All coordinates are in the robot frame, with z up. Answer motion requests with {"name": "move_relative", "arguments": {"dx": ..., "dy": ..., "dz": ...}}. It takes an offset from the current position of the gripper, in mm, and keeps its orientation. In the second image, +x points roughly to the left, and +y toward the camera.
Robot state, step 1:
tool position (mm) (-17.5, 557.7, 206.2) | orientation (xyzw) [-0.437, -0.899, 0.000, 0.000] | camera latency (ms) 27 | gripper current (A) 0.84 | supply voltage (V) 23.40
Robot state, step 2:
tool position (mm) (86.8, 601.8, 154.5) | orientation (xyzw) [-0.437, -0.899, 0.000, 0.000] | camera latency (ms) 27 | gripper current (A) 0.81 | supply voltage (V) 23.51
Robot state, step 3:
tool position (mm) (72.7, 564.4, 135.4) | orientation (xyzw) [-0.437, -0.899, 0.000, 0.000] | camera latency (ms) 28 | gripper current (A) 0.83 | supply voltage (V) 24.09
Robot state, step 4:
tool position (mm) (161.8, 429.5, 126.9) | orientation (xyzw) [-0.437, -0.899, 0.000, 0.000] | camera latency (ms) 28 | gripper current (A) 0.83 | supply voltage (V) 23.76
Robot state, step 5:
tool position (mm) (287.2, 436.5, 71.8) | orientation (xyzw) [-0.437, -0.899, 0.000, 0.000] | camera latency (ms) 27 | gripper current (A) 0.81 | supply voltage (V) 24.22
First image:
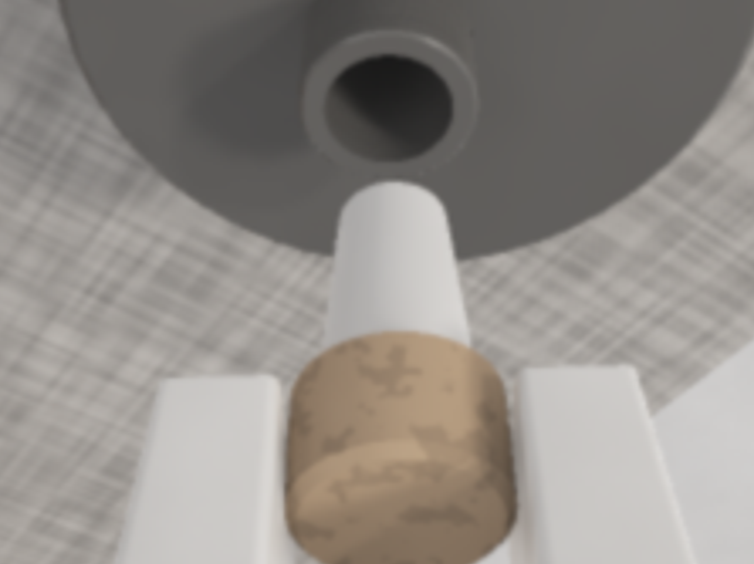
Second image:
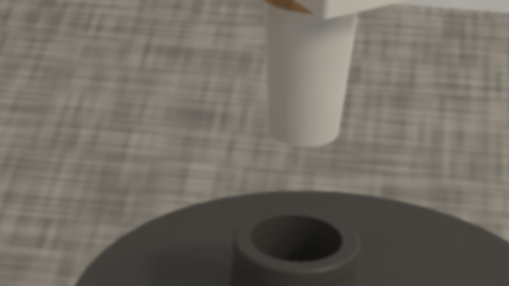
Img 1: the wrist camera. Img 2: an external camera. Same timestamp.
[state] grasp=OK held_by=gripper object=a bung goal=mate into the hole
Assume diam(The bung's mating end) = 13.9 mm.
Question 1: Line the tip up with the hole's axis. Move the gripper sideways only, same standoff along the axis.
{"name": "move_relative", "arguments": {"dx": 0.0, "dy": -0.2, "dz": 0.0}}
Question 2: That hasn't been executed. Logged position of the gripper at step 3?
(72.7, 564.4, 135.4)
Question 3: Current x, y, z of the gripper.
(287.2, 436.5, 71.8)
